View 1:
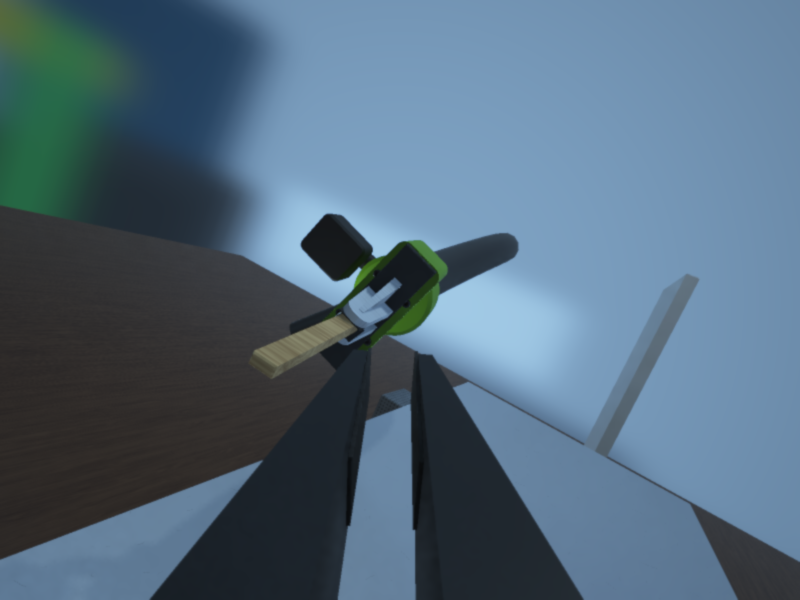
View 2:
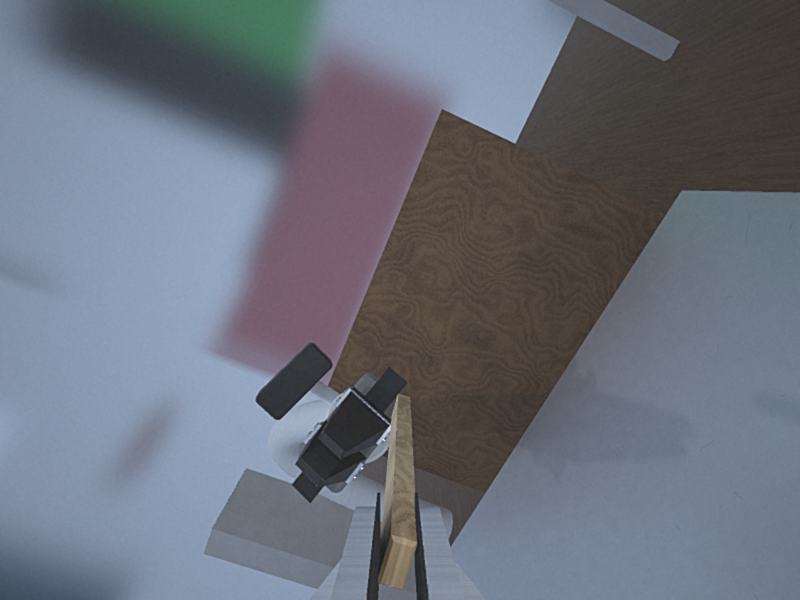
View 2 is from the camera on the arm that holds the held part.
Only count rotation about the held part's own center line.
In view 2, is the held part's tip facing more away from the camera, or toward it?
away

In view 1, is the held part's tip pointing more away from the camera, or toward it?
toward

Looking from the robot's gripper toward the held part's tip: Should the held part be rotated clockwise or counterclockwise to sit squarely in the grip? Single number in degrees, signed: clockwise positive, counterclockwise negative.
-16
